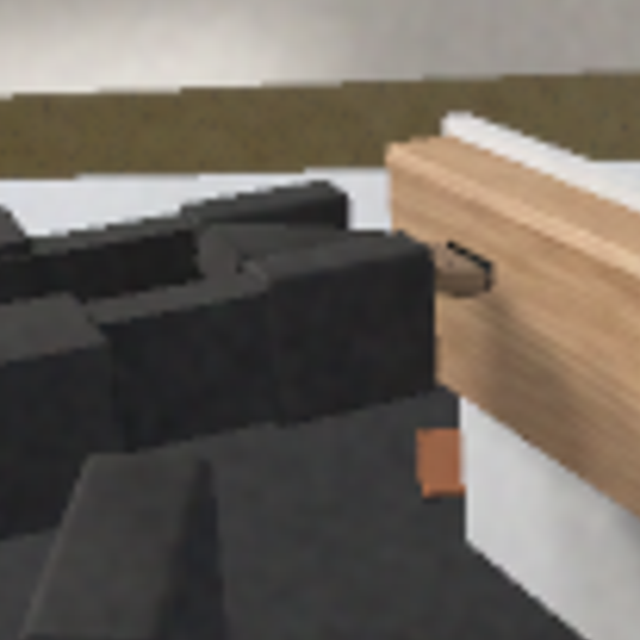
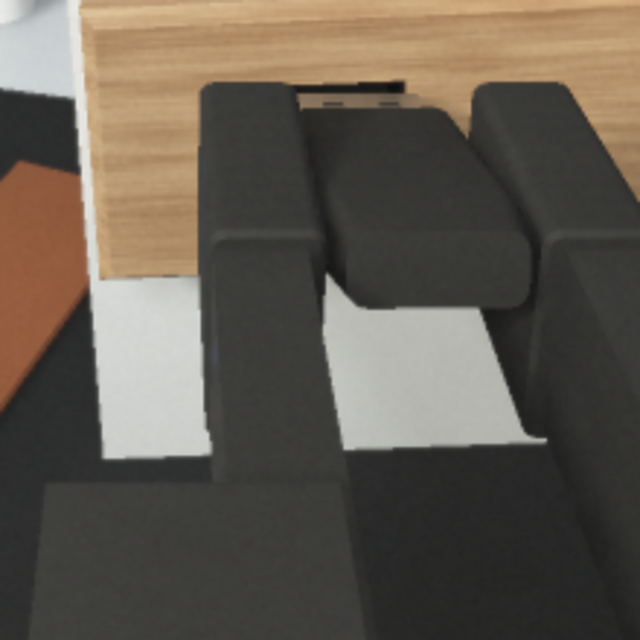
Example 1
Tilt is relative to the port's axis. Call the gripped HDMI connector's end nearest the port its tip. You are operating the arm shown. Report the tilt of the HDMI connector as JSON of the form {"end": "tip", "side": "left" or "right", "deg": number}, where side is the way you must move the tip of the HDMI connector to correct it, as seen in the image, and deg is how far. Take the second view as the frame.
{"end": "tip", "side": "right", "deg": 4.5}
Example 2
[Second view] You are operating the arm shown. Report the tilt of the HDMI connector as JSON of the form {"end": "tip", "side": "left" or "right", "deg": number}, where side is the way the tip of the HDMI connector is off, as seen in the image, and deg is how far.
{"end": "tip", "side": "left", "deg": 4.5}
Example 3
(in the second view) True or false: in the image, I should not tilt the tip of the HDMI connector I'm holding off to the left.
True
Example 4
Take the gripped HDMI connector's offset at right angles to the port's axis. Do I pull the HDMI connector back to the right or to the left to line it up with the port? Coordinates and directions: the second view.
left
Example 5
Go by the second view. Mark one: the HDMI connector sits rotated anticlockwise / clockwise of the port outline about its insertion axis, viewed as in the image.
clockwise
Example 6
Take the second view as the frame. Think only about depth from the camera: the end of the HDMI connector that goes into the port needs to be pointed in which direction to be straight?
Toward the camera
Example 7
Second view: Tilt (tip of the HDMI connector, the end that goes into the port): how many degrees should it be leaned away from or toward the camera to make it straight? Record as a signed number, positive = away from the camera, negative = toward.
-13.1°
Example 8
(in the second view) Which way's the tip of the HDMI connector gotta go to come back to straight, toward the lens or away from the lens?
Toward
